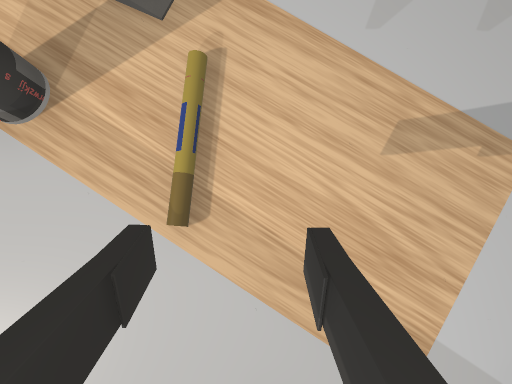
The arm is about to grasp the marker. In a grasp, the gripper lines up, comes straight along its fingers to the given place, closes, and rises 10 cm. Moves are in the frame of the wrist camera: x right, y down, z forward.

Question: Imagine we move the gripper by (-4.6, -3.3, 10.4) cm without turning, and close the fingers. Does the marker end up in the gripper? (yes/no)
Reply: yes
